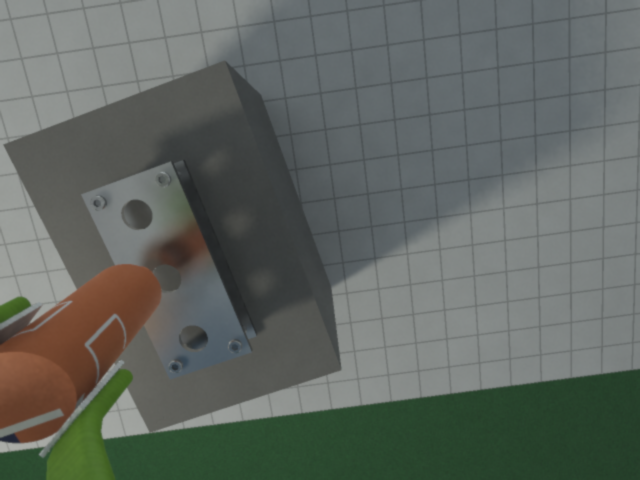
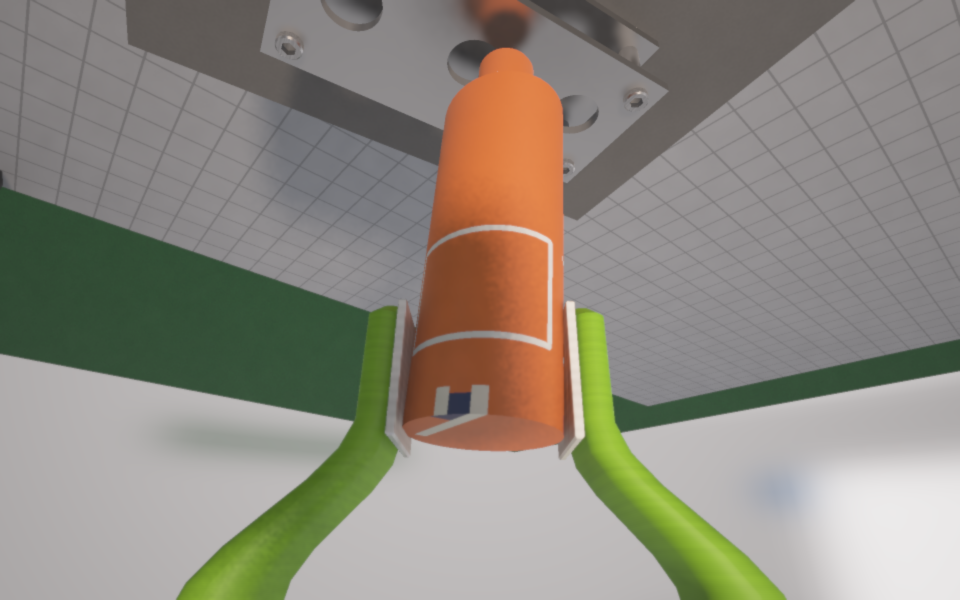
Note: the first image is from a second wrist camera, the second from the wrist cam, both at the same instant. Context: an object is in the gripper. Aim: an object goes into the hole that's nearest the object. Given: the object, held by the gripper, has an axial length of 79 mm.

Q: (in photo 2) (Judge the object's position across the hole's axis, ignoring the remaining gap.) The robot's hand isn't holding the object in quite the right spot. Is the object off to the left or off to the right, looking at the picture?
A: It's off to the right.

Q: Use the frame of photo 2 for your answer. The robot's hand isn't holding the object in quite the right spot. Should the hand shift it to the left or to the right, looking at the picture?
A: It should shift it to the left.

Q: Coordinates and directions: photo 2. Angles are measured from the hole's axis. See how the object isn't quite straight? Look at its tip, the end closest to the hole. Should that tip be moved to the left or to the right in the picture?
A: Left

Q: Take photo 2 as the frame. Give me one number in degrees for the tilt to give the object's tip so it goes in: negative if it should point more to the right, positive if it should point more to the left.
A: +3.1°

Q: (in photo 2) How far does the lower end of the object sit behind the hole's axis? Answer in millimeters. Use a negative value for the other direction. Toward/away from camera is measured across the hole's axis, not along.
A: -3.6

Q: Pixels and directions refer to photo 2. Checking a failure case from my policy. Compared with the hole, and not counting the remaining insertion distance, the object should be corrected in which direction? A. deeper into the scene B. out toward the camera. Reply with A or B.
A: A
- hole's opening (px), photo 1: (166, 279)
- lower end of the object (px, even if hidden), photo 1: (141, 279)
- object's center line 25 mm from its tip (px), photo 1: (115, 304)
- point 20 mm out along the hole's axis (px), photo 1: (147, 295)
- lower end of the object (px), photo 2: (506, 71)
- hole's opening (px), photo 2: (474, 64)
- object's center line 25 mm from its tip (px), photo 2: (500, 158)
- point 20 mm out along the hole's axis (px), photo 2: (472, 128)
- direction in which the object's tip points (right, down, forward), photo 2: [0.07, -0.89, 0.45]
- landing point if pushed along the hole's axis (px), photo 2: (506, 51)
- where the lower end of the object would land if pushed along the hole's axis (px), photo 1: (147, 274)
